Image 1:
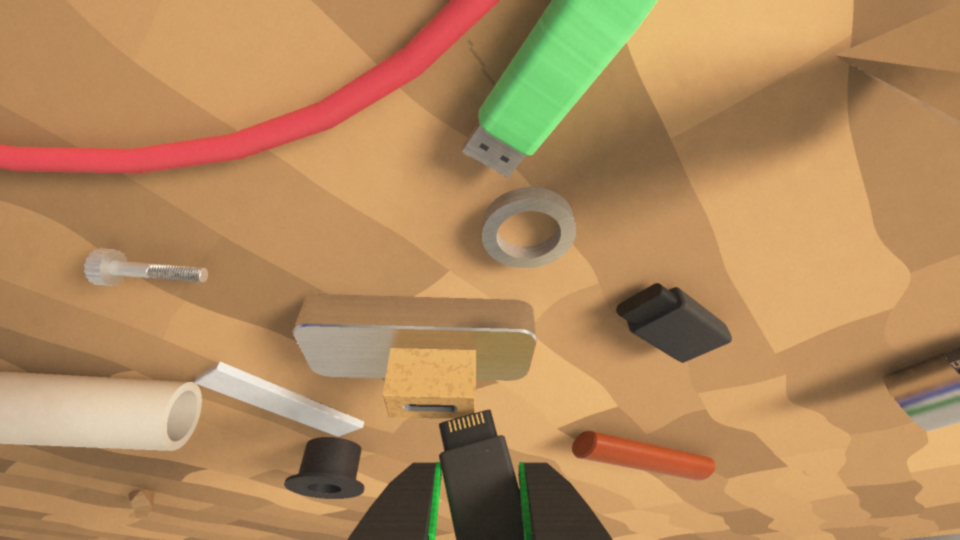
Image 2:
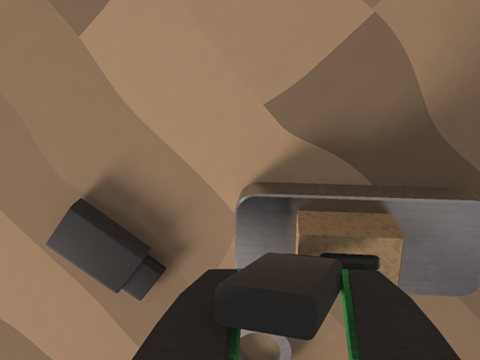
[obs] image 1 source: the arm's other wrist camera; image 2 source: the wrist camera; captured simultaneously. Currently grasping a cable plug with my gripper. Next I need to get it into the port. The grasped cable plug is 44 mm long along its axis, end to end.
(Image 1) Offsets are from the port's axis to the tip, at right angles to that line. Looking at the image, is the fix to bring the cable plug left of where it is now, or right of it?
The fix is to bring it left.

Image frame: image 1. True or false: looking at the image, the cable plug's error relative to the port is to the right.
True

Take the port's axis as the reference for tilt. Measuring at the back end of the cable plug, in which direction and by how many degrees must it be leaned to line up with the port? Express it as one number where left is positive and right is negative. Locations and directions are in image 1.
+16.3°

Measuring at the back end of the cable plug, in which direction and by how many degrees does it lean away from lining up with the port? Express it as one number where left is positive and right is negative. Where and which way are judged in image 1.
-16.3°

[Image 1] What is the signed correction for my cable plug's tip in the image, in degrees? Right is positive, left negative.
16.3°

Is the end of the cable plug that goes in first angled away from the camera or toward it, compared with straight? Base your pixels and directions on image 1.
toward

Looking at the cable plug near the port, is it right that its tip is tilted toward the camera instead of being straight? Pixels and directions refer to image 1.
Yes
